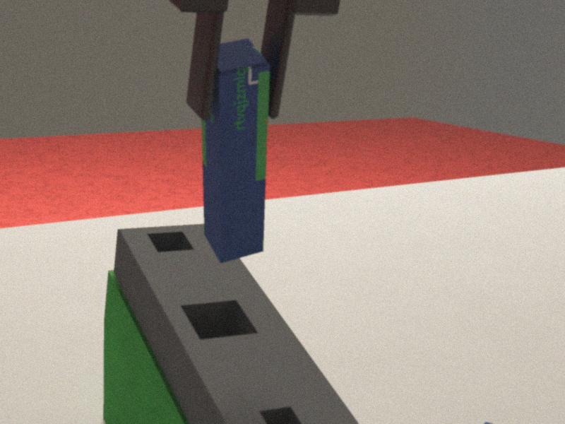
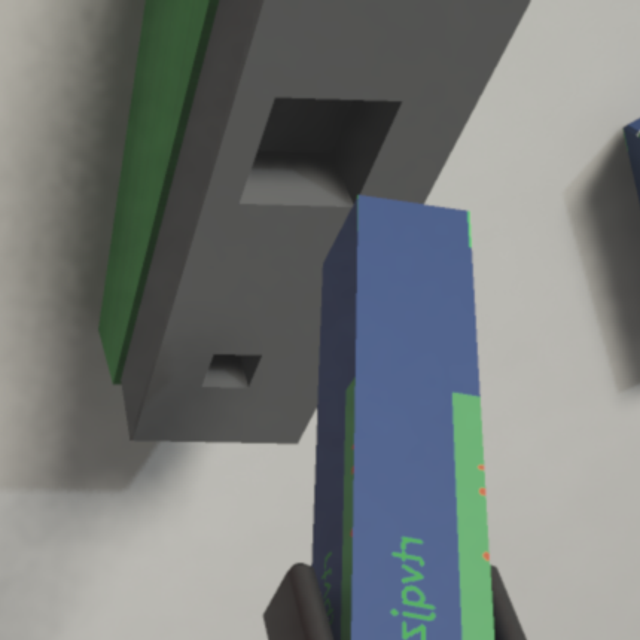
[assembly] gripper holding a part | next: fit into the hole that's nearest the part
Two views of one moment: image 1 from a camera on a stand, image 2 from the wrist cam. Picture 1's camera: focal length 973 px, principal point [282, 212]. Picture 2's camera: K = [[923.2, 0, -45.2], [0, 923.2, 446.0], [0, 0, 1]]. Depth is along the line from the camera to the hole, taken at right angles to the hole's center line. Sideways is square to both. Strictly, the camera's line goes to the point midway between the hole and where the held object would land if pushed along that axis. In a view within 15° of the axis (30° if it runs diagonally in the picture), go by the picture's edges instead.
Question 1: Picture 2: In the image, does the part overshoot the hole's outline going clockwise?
No.
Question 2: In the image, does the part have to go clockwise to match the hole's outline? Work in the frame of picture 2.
Yes.
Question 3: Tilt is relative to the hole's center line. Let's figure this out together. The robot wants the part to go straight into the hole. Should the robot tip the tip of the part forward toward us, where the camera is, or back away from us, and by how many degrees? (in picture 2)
Back away from us, 2 degrees.
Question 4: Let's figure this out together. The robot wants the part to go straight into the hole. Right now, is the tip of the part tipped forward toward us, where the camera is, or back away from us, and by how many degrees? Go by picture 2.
Forward toward us, 2 degrees.
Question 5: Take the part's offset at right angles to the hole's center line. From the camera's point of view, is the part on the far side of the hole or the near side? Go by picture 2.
The near side
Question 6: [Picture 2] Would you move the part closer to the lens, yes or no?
No
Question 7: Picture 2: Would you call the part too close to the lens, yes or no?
Yes
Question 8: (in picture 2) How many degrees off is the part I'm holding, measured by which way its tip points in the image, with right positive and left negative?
16°
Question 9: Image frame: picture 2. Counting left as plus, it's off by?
-5 mm
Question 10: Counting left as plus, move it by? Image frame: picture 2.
5 mm
